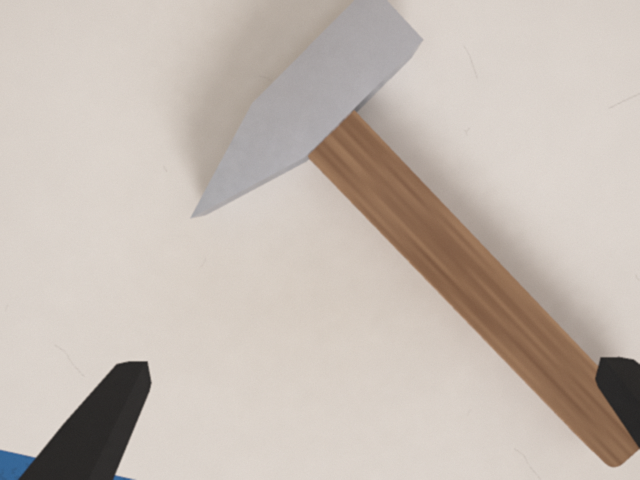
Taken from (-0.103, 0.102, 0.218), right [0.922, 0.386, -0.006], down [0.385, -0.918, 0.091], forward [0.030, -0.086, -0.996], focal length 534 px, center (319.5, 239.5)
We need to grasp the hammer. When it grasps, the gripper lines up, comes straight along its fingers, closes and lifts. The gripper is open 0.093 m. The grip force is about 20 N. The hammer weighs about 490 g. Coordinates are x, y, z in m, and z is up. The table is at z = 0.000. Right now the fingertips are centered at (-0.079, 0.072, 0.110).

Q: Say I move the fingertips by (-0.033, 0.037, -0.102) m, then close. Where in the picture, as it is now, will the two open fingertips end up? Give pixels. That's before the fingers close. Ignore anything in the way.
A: (190, 168) and (428, 165)

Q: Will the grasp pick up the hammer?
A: No
